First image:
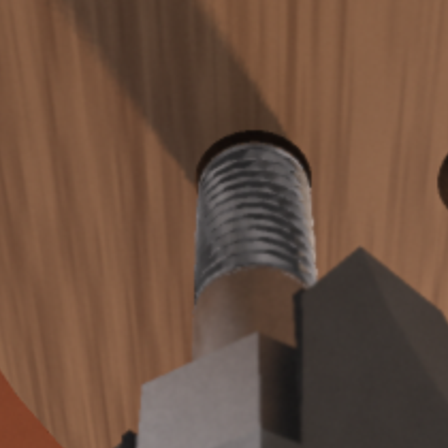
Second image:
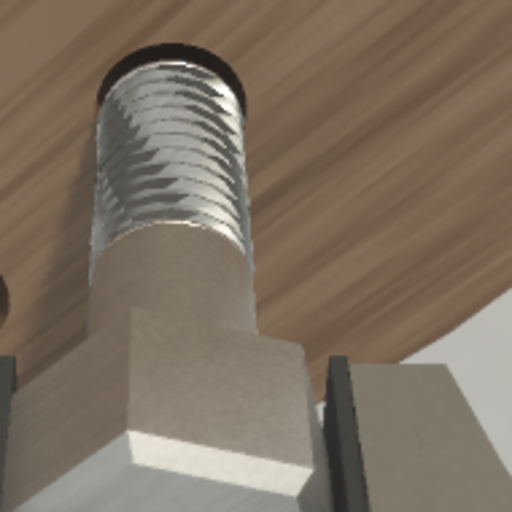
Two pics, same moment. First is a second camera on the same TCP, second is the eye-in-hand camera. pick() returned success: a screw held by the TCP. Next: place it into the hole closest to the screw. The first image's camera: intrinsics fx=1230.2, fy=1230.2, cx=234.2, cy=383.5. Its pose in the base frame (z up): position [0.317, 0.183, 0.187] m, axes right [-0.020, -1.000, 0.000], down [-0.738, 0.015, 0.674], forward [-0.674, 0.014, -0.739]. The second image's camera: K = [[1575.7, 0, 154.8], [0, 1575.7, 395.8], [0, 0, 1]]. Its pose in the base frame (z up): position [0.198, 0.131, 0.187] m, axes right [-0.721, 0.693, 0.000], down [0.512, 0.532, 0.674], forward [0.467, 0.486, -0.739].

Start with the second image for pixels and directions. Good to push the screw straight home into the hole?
Yes. It's lined up and straight, so push it straight in.
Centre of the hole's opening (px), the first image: (253, 181)
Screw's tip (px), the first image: (253, 188)
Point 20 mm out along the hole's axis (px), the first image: (255, 298)
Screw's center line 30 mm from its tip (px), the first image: (257, 377)
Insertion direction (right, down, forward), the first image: [0.00, -0.67, 0.74]
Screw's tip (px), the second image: (170, 120)
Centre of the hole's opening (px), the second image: (171, 110)
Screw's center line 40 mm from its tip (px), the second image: (173, 469)
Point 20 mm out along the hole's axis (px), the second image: (173, 258)
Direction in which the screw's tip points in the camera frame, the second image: [0.00, -0.68, 0.74]
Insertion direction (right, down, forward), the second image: [0.00, -0.67, 0.74]
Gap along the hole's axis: 1 mm
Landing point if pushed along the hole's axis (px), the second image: (170, 110)
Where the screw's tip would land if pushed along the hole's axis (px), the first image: (253, 180)
